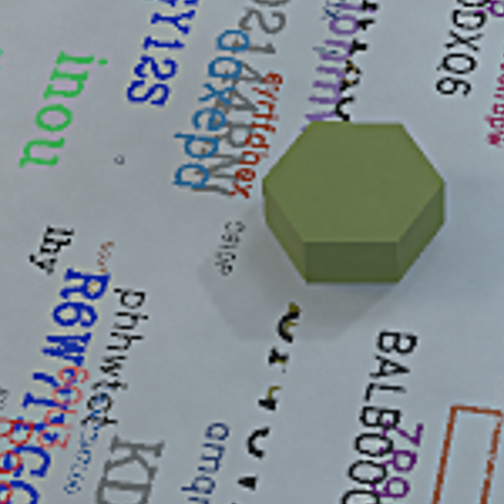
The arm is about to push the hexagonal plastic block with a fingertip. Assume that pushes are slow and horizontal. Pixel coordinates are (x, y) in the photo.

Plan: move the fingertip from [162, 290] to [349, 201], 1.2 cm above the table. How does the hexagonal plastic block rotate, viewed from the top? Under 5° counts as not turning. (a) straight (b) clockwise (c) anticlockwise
a
